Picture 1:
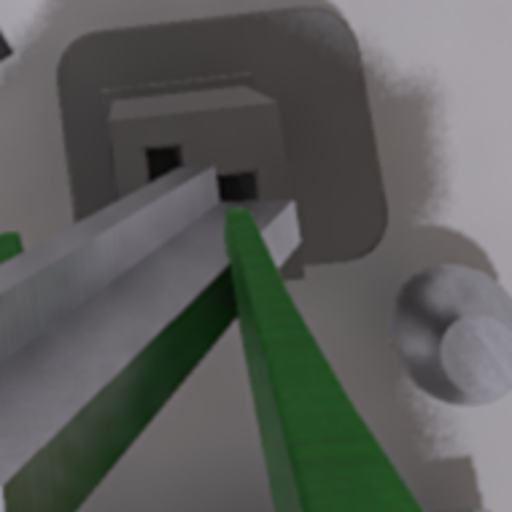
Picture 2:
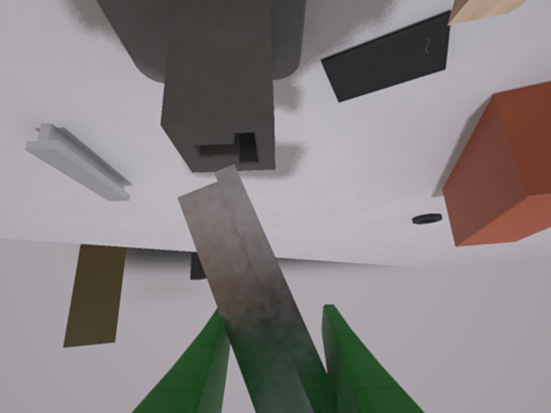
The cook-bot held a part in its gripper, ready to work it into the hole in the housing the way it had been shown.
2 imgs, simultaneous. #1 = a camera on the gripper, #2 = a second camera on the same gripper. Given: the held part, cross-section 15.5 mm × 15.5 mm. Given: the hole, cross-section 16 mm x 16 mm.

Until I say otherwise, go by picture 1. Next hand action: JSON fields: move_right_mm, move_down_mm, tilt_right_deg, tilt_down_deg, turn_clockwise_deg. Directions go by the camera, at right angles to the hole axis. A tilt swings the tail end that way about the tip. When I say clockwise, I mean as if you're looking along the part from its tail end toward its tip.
{"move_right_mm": -4.0, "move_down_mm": -1.1, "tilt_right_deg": 22, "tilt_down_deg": -2, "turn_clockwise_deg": 0}
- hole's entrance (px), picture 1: (204, 198)
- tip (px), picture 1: (241, 221)
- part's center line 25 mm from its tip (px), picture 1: (184, 270)
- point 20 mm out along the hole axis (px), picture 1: (217, 226)
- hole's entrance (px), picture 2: (226, 150)
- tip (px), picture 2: (210, 189)
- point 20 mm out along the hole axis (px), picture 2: (225, 222)
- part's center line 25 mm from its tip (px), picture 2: (247, 282)
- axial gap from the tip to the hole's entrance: 11.5 mm
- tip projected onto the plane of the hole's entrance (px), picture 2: (211, 148)
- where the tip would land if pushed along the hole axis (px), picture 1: (231, 205)
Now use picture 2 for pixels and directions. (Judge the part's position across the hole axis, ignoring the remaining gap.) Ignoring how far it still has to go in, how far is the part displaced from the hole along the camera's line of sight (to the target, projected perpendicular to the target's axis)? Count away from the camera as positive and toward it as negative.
-0.7 mm
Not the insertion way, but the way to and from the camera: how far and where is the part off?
0.7 mm too close to the camera
